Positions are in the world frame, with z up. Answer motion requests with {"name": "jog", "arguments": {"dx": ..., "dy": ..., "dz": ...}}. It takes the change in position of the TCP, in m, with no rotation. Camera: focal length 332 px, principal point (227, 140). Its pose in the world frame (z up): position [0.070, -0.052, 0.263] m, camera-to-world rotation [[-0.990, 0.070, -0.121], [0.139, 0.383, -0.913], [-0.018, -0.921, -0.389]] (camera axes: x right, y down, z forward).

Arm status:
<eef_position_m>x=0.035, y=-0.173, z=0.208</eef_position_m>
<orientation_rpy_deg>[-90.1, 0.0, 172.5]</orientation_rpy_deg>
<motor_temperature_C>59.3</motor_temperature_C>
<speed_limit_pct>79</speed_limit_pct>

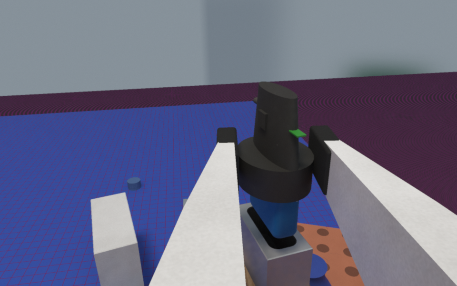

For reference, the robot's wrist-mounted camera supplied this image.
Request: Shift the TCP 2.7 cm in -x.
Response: {"name": "jog", "arguments": {"dx": -0.027, "dy": 0.000, "dz": 0.000}}
